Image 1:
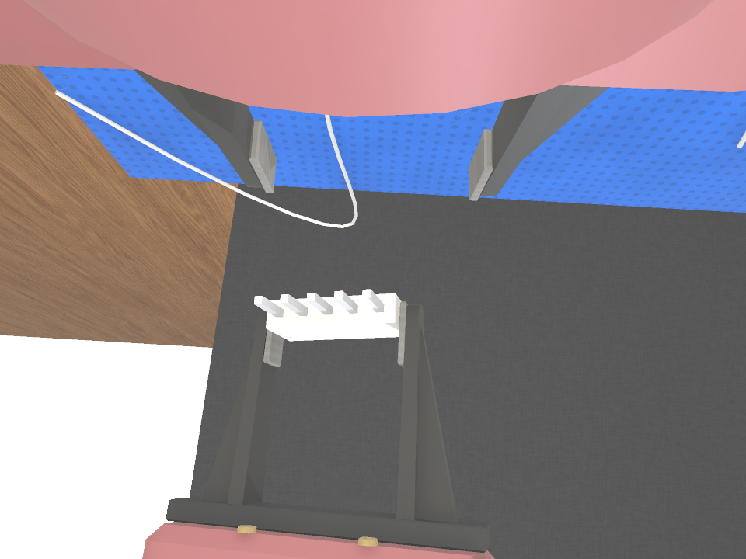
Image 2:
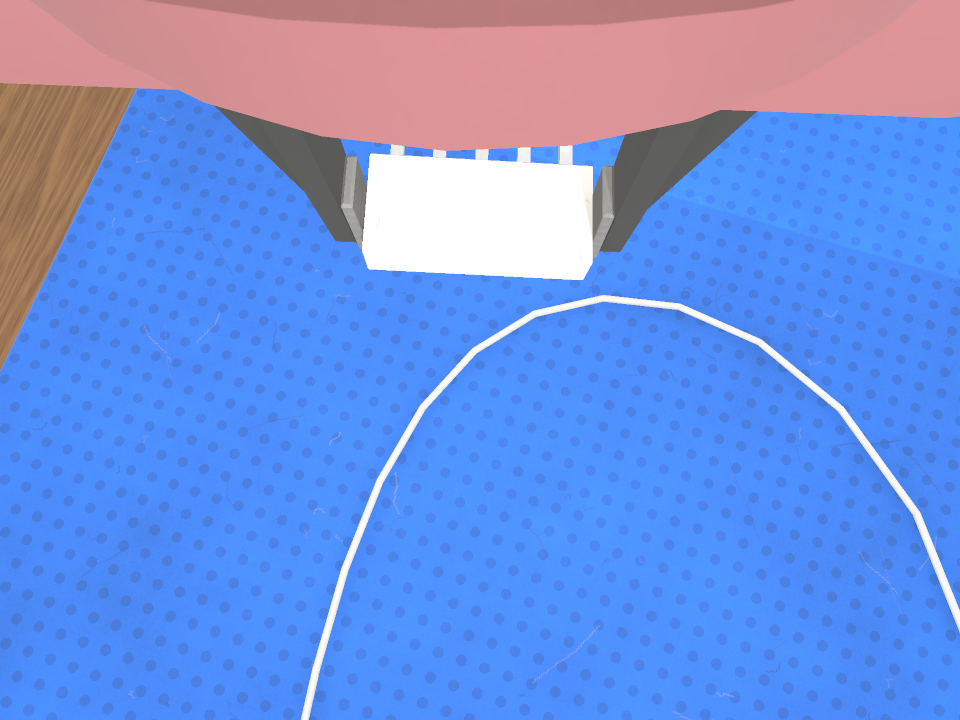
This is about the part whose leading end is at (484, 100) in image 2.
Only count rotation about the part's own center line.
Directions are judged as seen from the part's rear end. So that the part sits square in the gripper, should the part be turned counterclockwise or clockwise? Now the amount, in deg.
Counterclockwise, 2.2°
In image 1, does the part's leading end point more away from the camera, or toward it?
Toward
